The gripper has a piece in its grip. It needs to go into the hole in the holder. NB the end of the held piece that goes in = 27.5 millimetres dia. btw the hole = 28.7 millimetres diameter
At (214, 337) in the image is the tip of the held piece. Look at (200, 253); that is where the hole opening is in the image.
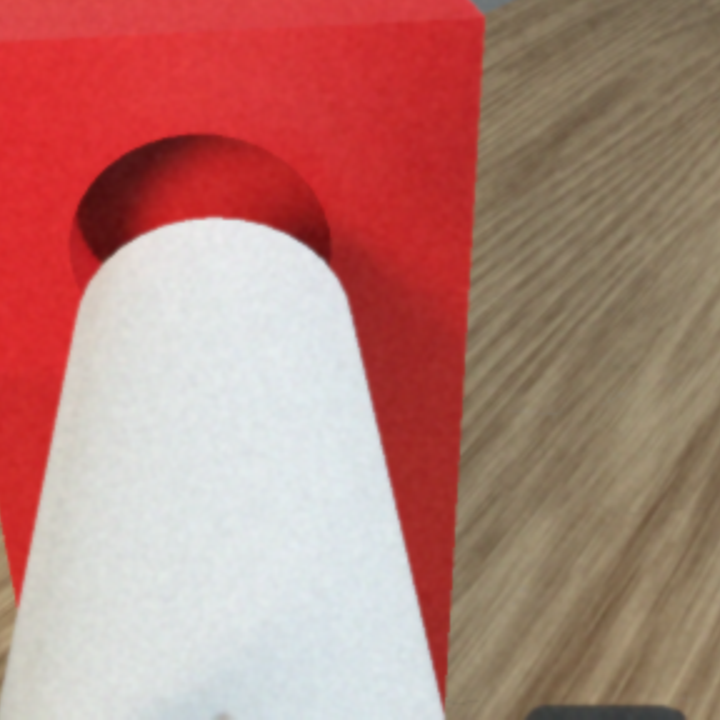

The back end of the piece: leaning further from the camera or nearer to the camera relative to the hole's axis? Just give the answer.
further
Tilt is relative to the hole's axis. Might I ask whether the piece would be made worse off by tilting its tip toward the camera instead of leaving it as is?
Yes
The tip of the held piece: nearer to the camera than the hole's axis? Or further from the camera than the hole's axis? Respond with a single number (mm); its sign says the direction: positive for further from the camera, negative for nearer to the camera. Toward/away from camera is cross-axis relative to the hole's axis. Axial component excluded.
2.9
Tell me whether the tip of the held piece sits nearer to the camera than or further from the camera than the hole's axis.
further
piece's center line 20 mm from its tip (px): (216, 494)
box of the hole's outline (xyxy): [69, 134, 330, 360]
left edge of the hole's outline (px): (69, 249)
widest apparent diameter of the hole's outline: 262 px
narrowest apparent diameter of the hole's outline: 226 px
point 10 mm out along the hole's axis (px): (197, 305)
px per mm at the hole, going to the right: 9.1
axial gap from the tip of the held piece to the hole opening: 11.1 mm
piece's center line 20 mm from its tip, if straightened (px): (211, 488)
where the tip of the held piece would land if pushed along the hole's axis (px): (215, 276)
